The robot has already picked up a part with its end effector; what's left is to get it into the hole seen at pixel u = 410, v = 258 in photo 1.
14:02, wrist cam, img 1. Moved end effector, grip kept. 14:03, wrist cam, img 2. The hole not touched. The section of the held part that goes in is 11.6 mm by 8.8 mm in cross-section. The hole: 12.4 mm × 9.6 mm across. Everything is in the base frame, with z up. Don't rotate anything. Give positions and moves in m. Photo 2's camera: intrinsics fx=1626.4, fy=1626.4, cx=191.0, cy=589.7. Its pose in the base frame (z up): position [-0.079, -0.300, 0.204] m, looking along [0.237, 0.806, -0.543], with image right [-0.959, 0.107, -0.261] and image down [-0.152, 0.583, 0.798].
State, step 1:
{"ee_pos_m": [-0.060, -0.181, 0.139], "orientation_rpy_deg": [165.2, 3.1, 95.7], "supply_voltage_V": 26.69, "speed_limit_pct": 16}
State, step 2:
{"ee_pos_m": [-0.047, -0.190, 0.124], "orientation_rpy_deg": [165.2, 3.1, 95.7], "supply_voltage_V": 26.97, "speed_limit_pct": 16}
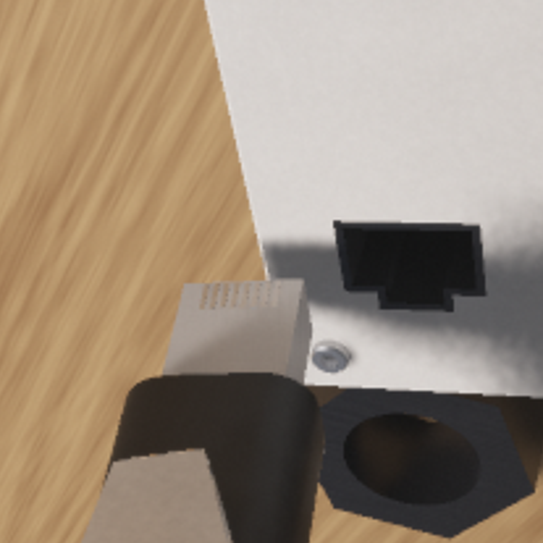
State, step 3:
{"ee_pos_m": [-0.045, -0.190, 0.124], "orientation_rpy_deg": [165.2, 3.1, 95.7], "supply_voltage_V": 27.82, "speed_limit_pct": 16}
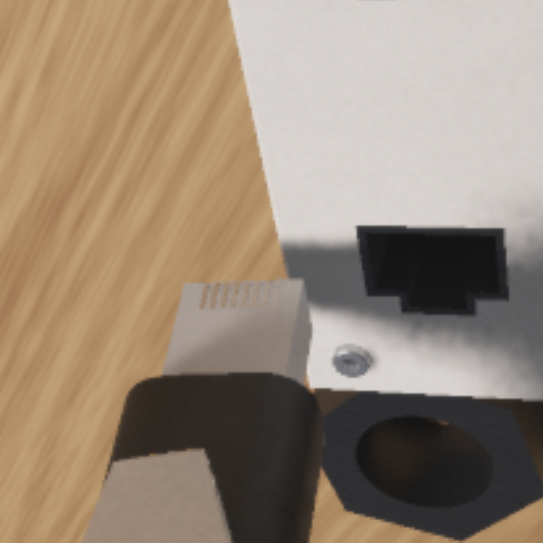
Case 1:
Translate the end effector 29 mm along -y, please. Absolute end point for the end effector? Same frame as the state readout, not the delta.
[-0.045, -0.219, 0.124]
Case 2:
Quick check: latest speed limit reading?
16%
